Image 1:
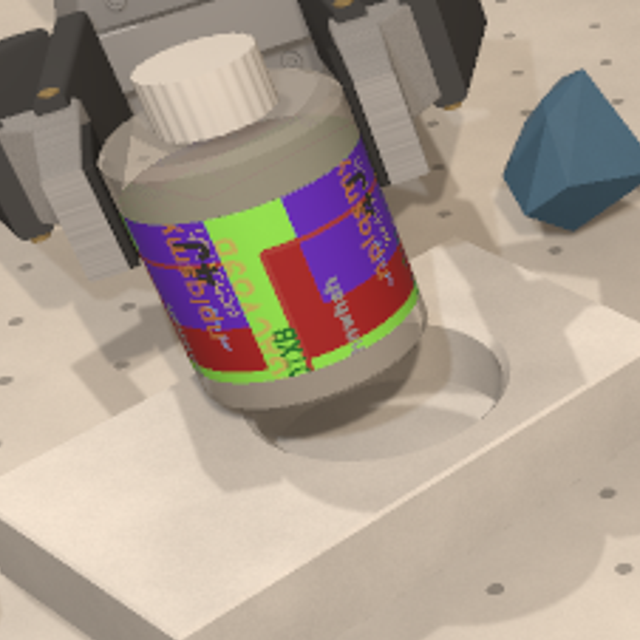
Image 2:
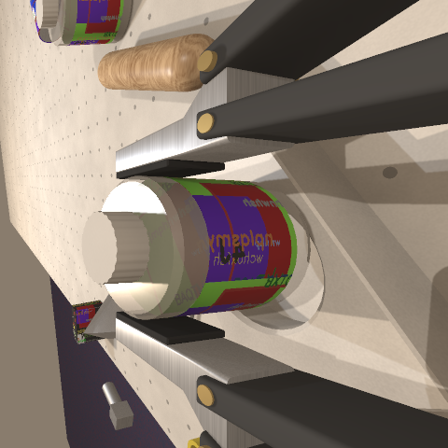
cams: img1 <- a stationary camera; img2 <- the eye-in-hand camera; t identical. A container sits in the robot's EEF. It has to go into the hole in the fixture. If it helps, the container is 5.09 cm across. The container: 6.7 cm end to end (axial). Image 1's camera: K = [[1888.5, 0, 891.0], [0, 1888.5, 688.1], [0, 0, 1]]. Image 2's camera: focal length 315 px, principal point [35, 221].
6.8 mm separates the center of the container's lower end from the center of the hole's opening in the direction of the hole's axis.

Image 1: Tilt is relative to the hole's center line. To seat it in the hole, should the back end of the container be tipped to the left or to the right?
right
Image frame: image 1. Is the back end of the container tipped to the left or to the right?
left
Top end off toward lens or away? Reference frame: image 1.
away
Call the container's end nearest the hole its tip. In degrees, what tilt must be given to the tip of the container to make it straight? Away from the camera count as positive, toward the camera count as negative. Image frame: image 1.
+7°
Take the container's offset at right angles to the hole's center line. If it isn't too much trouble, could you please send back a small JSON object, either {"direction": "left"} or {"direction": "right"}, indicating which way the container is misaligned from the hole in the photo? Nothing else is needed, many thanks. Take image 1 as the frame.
{"direction": "left"}
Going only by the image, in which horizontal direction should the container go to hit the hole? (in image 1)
Rightward
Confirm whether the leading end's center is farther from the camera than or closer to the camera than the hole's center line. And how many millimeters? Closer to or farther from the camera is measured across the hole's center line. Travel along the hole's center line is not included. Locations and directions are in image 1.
farther, 4 mm
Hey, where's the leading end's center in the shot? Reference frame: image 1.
[319, 355]
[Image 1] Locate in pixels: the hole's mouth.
[376, 382]
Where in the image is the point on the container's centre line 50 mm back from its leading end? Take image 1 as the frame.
[228, 141]
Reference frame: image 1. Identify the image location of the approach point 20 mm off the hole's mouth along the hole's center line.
[358, 304]
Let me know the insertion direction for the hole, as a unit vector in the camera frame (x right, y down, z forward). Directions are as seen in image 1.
[0.01, 0.73, 0.68]
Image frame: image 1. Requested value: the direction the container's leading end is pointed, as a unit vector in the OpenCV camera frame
[0.19, 0.77, 0.62]
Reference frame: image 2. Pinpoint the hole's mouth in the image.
[251, 264]
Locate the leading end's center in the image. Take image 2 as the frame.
[244, 243]
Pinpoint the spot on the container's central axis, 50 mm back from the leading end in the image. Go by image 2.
[140, 246]
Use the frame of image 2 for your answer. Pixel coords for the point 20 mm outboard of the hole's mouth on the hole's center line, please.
[210, 271]
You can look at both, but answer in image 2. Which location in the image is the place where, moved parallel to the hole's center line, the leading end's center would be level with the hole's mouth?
[258, 241]
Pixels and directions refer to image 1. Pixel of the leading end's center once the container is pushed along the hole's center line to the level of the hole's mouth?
[326, 381]
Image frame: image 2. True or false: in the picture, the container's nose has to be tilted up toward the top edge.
True
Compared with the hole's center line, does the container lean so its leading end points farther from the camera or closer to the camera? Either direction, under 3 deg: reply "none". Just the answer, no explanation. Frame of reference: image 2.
farther
